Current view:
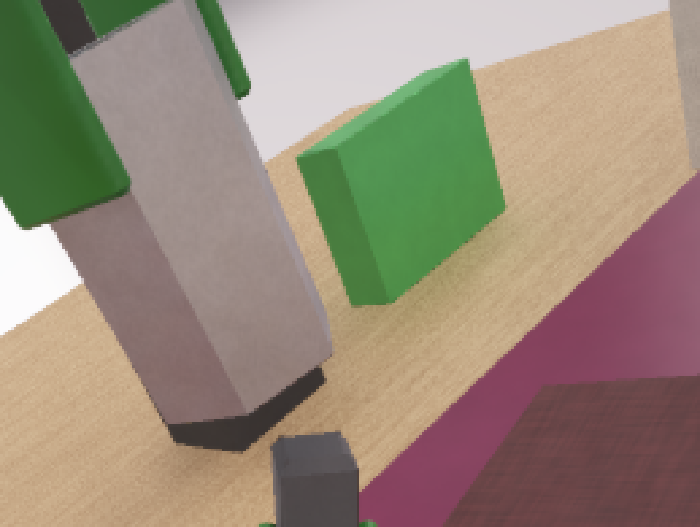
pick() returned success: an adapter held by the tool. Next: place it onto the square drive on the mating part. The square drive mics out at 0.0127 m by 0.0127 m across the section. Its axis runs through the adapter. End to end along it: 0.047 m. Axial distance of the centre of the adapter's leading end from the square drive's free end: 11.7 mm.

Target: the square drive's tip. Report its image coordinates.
(313, 445)

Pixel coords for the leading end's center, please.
(249, 369)

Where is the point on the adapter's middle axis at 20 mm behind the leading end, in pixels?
(189, 248)

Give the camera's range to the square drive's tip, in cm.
13.6 cm

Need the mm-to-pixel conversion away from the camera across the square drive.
2.6

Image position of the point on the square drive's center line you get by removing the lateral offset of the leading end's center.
(310, 374)

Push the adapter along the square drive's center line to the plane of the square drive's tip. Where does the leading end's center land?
(254, 439)

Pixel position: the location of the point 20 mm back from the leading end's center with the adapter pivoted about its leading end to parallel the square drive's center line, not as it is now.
(239, 233)

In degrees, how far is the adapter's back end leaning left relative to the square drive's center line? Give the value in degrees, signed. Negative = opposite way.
+21

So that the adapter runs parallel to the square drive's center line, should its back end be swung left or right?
Right

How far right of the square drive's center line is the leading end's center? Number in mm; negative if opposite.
-9.3

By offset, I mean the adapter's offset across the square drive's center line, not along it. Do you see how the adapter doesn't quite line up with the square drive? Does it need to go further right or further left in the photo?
It needs to go further right.

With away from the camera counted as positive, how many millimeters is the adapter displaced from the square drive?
3.6 mm

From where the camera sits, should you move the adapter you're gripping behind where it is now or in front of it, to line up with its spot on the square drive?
In front

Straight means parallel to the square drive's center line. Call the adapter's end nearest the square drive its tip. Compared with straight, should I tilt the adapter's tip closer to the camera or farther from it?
Closer to the camera.

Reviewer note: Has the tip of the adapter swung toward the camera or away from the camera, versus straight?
The tip has swung 5° away from the camera.
